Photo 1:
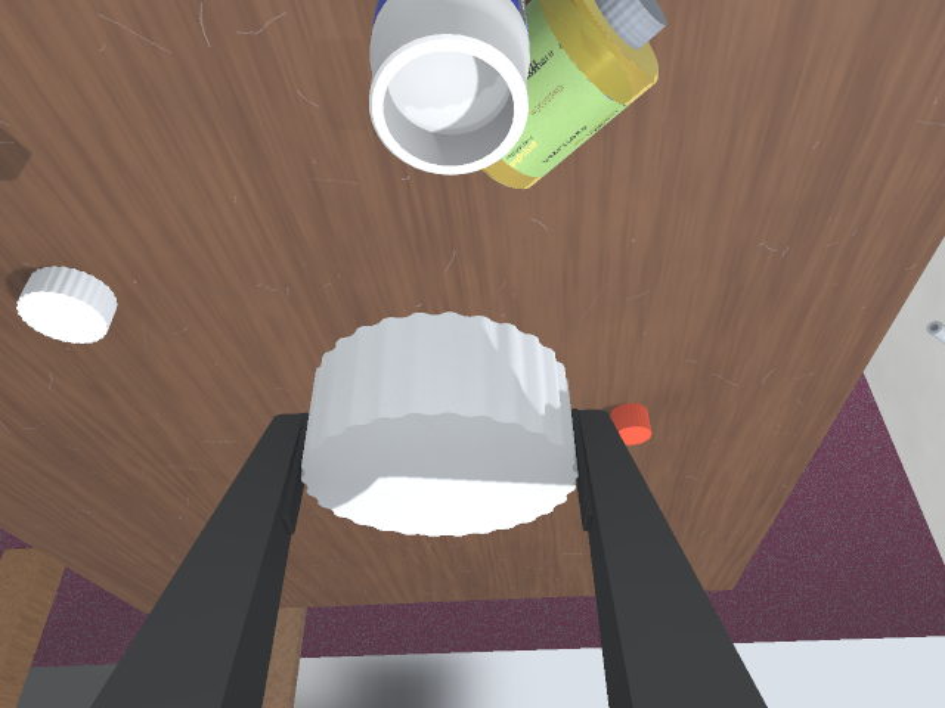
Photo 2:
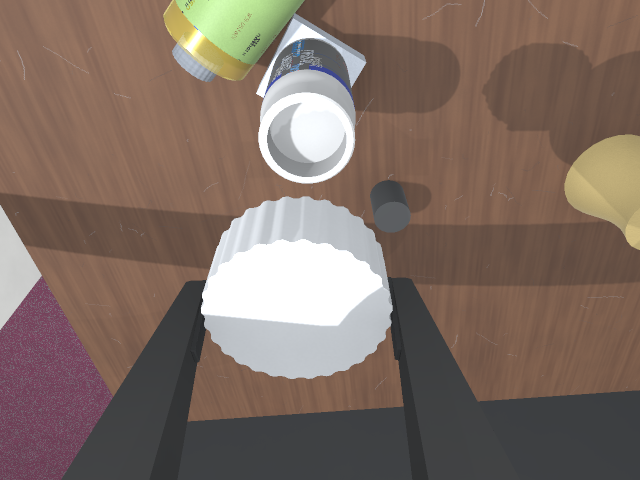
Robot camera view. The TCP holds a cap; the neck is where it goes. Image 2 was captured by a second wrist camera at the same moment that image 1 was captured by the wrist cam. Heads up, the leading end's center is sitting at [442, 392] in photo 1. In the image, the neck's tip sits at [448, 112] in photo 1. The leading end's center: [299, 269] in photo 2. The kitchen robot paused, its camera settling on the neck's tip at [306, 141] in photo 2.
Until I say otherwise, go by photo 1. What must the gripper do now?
It's lined up and straight, so guide it straight on.
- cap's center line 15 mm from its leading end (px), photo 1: [440, 463]
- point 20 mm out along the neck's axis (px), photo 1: [447, 160]
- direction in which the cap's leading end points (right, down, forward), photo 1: [-0.01, -0.80, 0.59]
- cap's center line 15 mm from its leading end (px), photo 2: [297, 306]
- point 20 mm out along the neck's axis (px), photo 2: [305, 161]
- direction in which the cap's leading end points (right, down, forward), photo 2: [0.00, -0.57, 0.82]
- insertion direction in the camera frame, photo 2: [0.00, -0.58, 0.82]
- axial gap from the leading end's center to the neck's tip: 89 mm
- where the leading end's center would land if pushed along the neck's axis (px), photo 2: [306, 141]
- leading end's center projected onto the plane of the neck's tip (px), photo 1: [448, 112]
